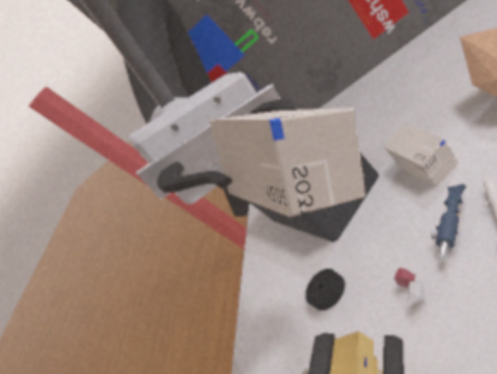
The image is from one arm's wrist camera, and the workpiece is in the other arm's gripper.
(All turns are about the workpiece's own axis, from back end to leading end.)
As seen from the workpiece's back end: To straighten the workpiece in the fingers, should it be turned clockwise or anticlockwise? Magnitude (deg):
Clockwise, 24 deg
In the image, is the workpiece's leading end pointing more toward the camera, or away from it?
Toward
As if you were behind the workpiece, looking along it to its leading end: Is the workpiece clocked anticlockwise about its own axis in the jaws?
Yes
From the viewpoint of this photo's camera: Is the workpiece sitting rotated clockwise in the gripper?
Yes
